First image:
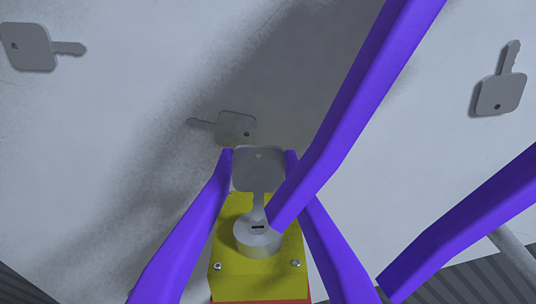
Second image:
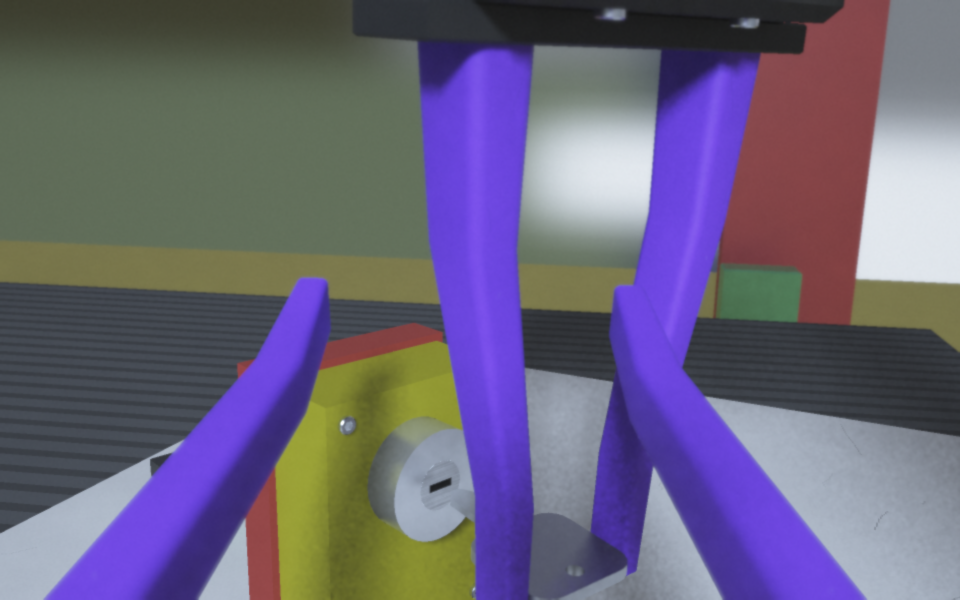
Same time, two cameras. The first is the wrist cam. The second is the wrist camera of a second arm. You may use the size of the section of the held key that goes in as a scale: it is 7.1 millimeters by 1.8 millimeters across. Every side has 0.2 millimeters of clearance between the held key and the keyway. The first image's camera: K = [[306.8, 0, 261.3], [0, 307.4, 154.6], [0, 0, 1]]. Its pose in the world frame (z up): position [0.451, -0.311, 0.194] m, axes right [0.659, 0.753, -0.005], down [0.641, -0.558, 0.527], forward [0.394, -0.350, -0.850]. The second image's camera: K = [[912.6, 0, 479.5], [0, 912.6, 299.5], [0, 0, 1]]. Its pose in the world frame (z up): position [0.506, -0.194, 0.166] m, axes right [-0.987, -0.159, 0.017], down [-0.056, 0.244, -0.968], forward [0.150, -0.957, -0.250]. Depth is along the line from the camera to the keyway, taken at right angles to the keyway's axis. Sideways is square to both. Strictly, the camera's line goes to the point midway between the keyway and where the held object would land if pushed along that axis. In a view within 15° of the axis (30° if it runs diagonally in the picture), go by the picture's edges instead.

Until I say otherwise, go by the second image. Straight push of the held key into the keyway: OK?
No. Tilt the held key's back end 6° toward the top of the picture and 2° to the far side, pivoting on its tip. Then slide it straight in.
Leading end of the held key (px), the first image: (257, 220)
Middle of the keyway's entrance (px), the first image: (257, 227)
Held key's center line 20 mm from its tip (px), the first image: (257, 191)
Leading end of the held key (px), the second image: (454, 492)
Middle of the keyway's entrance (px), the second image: (440, 485)
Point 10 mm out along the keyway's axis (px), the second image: (467, 499)
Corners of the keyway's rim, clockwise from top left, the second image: (429, 485), (451, 476), (451, 484), (429, 493)
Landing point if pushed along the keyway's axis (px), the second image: (440, 485)
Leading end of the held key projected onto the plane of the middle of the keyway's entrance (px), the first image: (257, 227)
